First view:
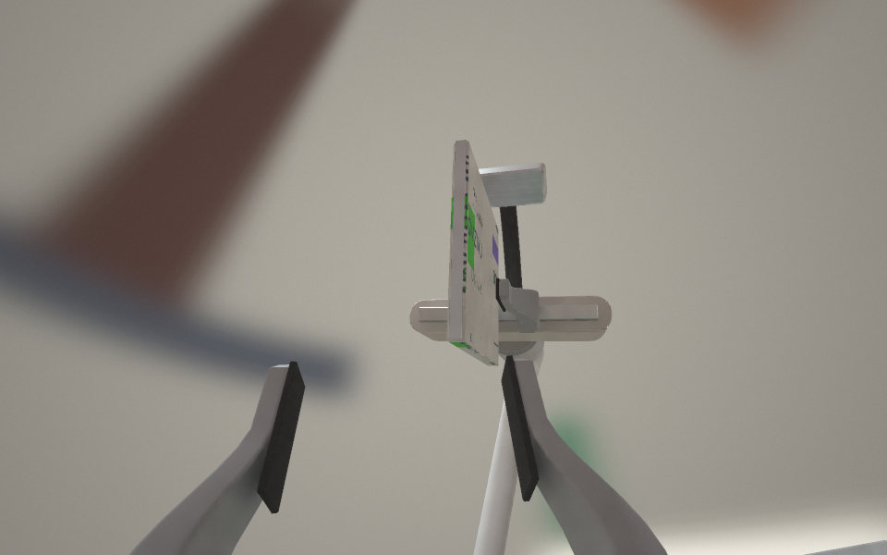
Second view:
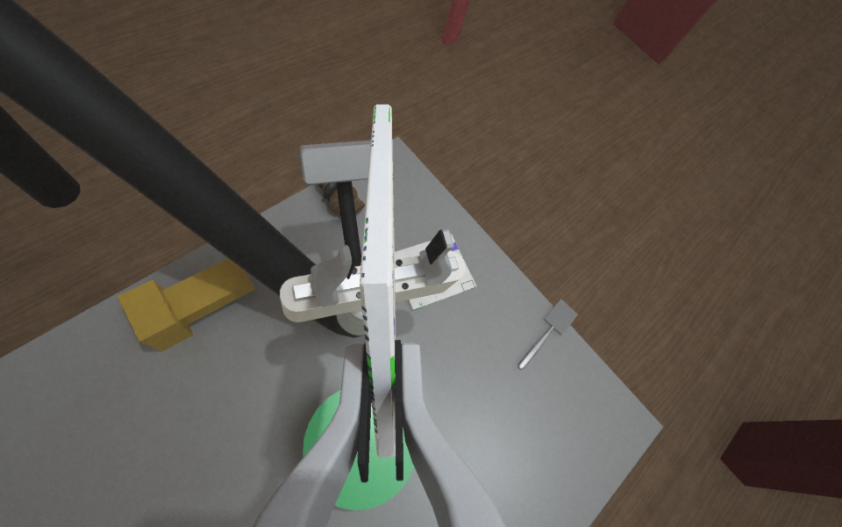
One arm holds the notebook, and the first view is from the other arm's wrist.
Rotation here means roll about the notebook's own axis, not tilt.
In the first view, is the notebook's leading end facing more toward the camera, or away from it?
toward
